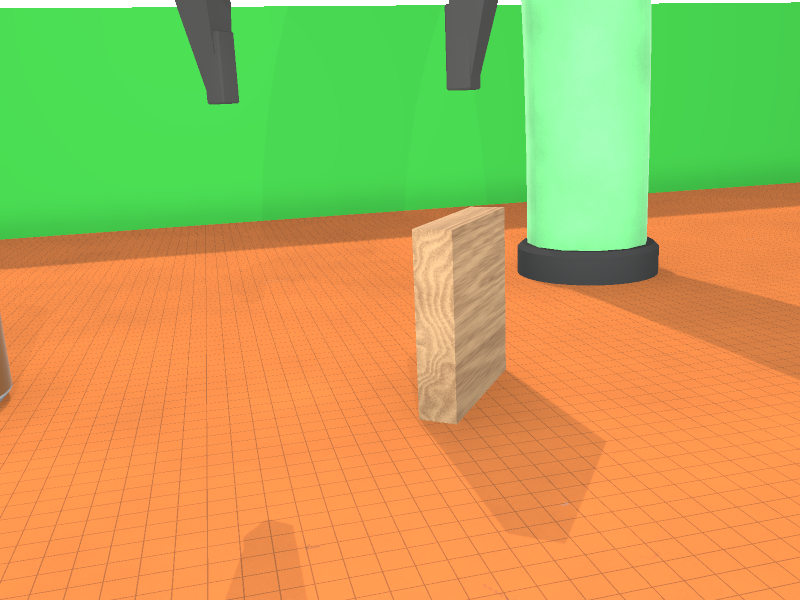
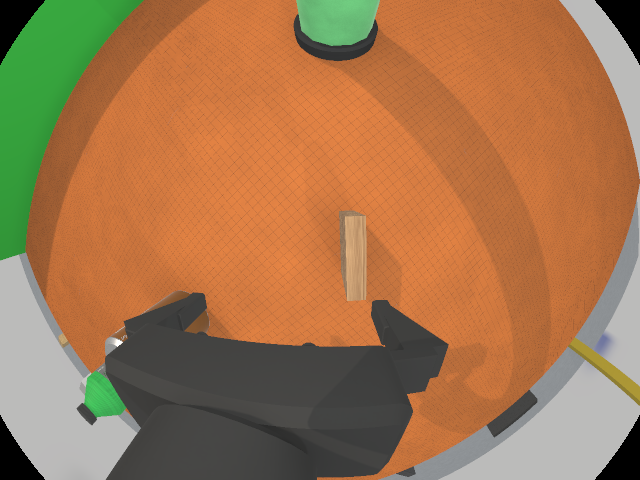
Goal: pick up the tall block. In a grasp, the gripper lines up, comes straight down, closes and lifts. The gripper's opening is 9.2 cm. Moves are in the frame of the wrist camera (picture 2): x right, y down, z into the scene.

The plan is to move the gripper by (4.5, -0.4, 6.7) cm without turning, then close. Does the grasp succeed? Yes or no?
Yes

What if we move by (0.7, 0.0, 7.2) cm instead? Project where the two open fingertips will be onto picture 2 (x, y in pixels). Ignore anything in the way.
(252, 280) and (360, 282)

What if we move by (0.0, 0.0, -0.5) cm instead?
(202, 303) and (373, 311)

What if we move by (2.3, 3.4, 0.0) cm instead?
(248, 358) and (405, 360)

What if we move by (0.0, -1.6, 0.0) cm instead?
(204, 273) and (372, 279)

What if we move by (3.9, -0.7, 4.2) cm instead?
(282, 278) and (409, 279)

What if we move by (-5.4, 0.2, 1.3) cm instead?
(153, 291) and (273, 305)

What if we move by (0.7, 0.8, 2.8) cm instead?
(234, 302) and (371, 307)

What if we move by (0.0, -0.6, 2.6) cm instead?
(223, 282) and (362, 286)
